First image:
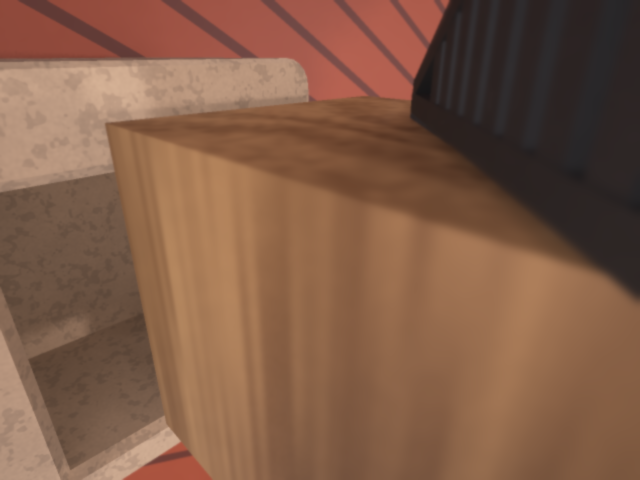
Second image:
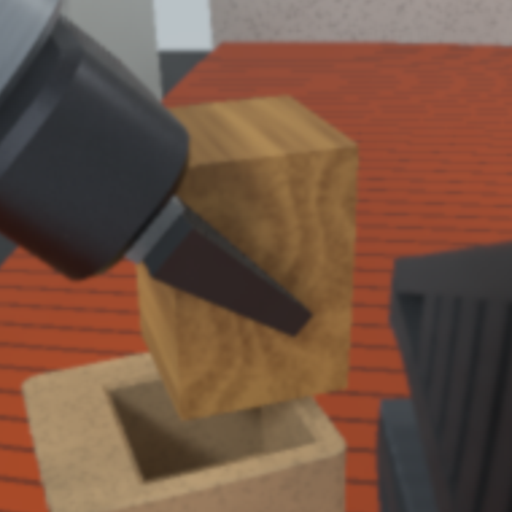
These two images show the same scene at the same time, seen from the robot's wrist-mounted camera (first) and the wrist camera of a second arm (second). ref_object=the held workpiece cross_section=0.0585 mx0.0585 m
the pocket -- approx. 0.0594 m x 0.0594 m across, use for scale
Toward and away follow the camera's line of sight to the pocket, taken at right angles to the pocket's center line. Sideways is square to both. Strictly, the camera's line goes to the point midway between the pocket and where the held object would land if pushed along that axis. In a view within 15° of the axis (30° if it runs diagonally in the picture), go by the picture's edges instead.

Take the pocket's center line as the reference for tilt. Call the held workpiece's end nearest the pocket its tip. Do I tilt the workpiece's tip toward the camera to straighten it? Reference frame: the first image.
No.
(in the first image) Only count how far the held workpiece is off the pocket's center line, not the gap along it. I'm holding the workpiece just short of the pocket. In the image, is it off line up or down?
up
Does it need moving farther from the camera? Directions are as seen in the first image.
No.
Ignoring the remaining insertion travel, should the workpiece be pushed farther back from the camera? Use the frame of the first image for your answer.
No.
